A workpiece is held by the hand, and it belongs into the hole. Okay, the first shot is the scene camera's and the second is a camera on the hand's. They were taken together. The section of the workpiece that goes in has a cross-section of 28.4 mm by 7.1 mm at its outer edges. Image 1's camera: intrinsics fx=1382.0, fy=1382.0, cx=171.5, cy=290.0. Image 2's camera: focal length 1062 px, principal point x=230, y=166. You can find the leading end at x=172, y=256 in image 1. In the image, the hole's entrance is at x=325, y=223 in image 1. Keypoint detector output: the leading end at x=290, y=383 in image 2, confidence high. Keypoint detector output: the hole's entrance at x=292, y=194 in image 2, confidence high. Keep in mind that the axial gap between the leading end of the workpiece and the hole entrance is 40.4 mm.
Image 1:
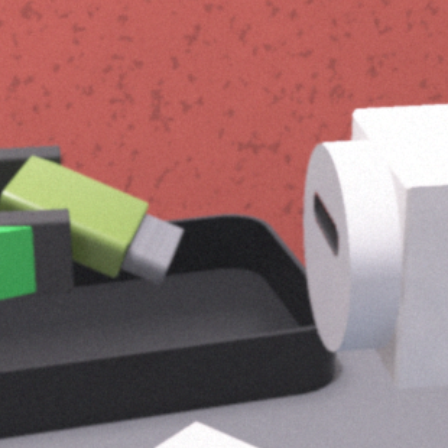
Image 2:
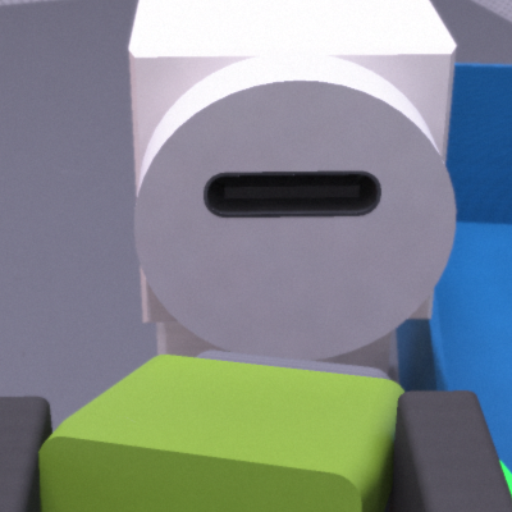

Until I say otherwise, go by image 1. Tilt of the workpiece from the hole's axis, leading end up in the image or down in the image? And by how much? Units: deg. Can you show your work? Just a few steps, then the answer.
Leading end at x=172, y=256
30 mm back along its center line: x=67, y=212
If it were straight, that would be at x=58, y=263
The difference has a component of 51.4 px up in the image
At about 3.81 px/mm, that's 51.4 / 3.81 = 13.5 mm
Its rear end leans asin(13.5 / 30) = 27° that way, so its leading end points down in the image
=> Down, 27°
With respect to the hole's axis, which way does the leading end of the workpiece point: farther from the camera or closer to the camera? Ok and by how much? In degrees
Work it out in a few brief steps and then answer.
If it were straight, the workpiece would be seen about 84° from end-on
It's seen about 90° from end-on
Its rear end leans 90 - 84 = 6° farther from the camera, so its leading end points closer to the camera
=> Closer, 6°
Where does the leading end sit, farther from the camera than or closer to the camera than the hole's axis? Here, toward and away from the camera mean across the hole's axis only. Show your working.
Image 1: leading end at x=172, y=256, hole at x=325, y=223
Image 2: leading end at x=290, y=383, hole at x=292, y=194
Let g be the gap along the axis, d the offset away from image 1's camera, and s the offset downward in image 1
s ≈ 6.3 mm
In image 1 it looks 40.7 mm out along the axis: 0.98 g + 0.22 d = 40.7
In image 2 it looks -3.9 mm across the axis (right is positive): -0.96 d + 0.28 s = -3.9
Solving: g = 40.2 mm, d = 5.9 mm
=> Farther
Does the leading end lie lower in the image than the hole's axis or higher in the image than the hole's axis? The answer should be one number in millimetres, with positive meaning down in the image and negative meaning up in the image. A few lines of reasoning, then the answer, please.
Leading end at x=172, y=256, hole at x=325, y=223
Gap along the axis ≈ 40.4 mm
Pushed straight in, it lands at x=322, y=247
Its miss has a component of 24.0 px down in the image
Scale that way ≈ 3.78 px/mm
Offset = 24.0 / 3.78 = 6.3 mm
=> 6.3
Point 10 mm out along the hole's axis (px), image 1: x=288, y=225
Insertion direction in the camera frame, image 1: [0.99, -0.07, 0.10]
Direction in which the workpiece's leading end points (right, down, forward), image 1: [0.92, 0.39, 0.01]
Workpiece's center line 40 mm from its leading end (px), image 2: x=208, y=485
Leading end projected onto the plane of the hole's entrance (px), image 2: x=275, y=237
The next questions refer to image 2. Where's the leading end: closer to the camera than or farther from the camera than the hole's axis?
Farther
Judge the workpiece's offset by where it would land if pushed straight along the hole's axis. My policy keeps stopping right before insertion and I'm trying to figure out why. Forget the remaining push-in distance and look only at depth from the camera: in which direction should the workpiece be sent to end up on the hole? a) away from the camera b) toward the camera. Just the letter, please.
b
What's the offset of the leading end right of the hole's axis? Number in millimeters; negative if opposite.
-3.7
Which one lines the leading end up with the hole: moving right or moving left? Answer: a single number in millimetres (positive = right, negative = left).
3.7
